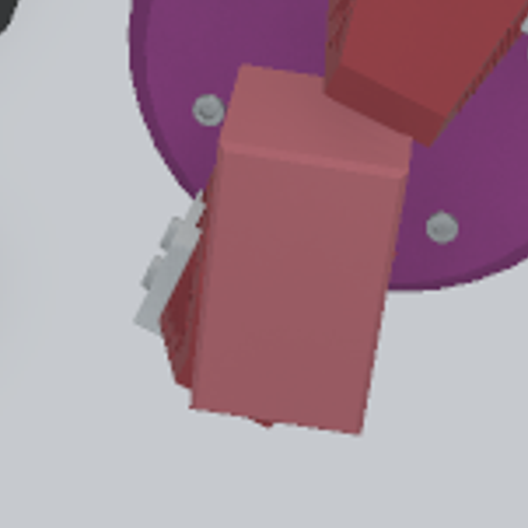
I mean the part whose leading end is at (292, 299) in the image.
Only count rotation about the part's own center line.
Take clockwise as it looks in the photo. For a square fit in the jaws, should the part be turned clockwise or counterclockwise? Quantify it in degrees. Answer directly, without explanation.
clockwise, 17 degrees

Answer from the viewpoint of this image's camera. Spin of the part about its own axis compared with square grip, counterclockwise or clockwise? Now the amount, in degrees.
counterclockwise, 17 degrees

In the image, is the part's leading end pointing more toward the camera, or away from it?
toward

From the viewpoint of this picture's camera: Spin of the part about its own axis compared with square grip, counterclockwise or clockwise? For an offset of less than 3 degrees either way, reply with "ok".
counterclockwise

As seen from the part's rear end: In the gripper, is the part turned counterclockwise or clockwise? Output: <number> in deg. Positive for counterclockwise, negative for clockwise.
-17
